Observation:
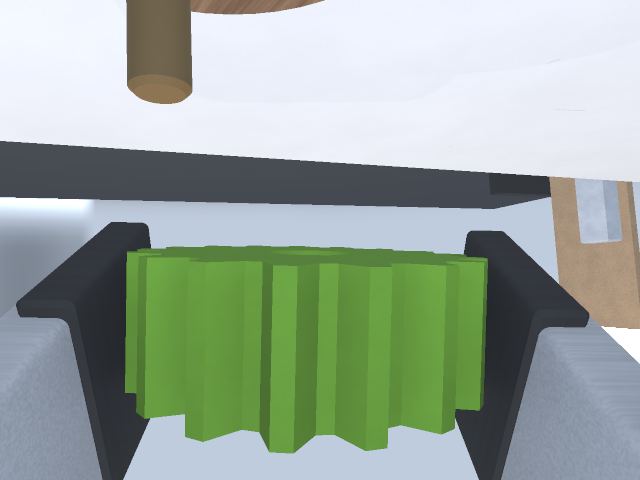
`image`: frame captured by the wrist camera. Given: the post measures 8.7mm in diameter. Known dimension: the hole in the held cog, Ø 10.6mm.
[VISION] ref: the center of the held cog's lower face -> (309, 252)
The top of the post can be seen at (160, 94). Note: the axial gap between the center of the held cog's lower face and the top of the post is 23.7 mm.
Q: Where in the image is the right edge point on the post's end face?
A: (186, 95)

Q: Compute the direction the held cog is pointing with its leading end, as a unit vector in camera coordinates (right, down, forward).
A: [0.02, -1.00, -0.02]

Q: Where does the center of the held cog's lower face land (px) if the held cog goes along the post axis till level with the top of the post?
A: (301, 62)

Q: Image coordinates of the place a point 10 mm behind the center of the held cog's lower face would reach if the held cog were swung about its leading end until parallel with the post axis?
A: (313, 337)

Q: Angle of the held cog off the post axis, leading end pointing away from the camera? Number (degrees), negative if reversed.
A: -7

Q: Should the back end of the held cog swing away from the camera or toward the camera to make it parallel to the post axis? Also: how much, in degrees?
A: toward, 7 degrees

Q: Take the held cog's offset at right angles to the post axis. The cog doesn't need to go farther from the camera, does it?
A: Yes, it does.

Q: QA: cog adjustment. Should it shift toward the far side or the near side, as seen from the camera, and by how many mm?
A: Far side, 11.2 mm

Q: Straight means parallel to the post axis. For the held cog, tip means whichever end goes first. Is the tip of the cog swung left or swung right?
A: It's swung right.
